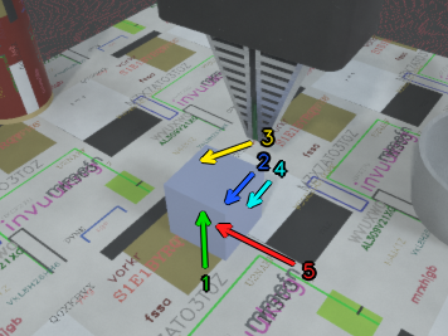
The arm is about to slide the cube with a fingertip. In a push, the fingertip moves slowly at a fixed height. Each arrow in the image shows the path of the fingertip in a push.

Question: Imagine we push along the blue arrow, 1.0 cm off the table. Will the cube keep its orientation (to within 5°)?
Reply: Yes.
